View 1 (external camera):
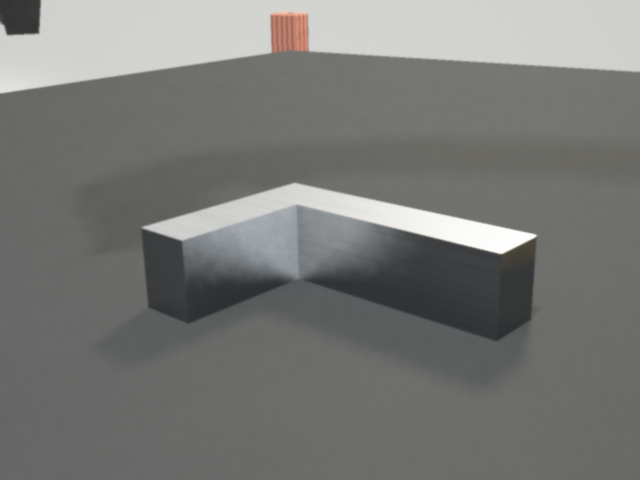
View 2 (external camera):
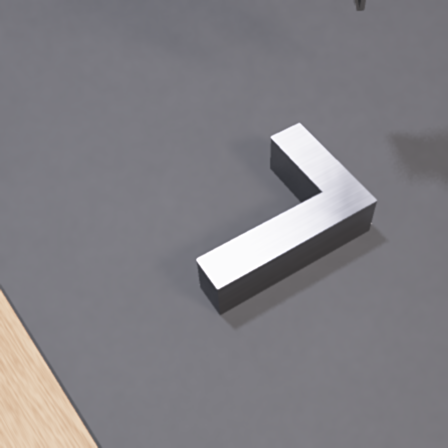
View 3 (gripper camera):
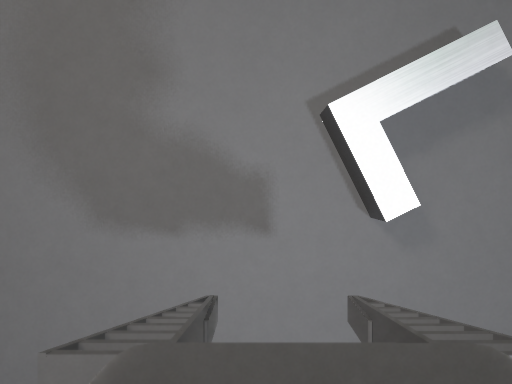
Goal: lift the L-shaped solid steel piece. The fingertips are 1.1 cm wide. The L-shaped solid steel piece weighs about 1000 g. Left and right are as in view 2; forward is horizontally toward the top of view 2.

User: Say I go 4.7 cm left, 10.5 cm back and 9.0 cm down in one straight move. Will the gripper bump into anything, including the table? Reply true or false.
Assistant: true
